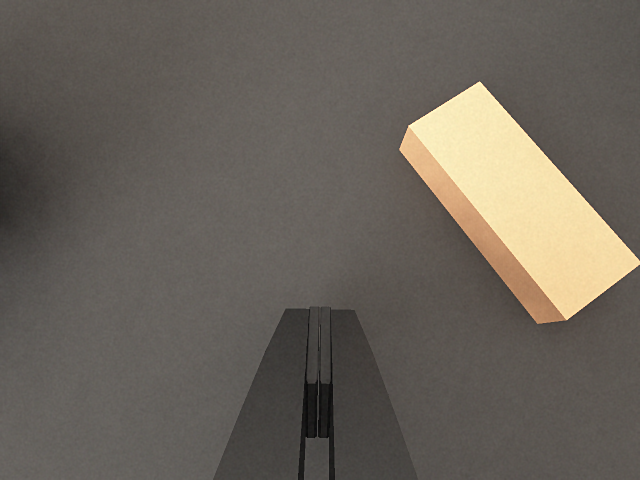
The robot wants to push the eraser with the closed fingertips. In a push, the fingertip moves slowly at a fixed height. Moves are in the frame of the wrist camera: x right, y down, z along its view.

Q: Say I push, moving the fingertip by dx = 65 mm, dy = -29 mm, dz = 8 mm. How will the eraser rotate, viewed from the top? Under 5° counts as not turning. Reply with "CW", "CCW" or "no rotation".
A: CCW
